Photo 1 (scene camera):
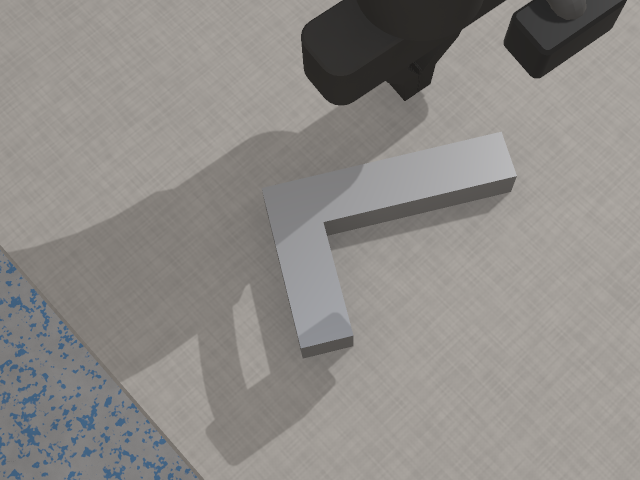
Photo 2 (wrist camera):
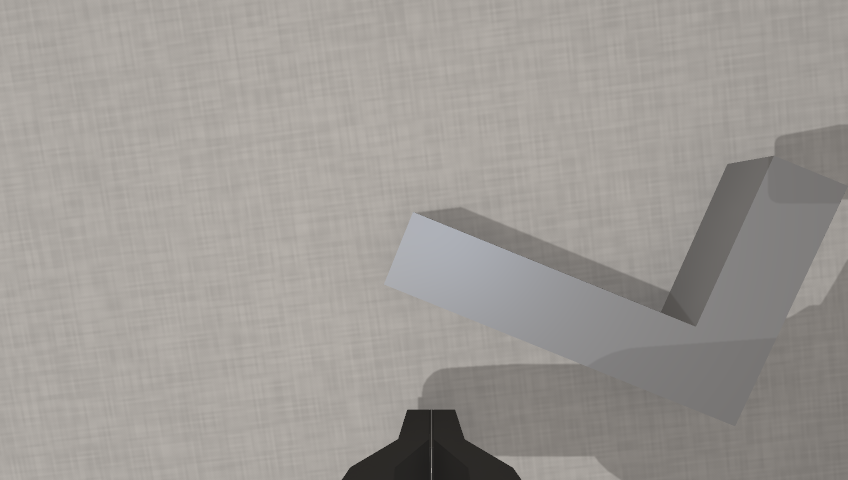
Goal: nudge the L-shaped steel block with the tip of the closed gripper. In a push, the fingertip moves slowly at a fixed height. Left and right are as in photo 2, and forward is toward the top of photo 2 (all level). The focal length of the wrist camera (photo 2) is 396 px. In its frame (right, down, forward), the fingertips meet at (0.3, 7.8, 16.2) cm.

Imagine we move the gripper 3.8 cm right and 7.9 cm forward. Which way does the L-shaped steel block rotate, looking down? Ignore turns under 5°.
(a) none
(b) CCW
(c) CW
c

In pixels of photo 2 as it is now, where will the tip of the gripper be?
(527, 238)

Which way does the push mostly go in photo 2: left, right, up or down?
up

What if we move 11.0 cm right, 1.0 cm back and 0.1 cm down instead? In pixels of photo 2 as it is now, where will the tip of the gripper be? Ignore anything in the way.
(699, 454)

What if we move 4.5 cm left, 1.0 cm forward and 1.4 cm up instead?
(310, 423)

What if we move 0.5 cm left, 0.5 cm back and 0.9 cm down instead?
(419, 430)

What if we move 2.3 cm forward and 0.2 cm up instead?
(431, 376)

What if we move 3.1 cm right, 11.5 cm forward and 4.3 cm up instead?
(542, 118)

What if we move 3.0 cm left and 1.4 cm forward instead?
(358, 397)
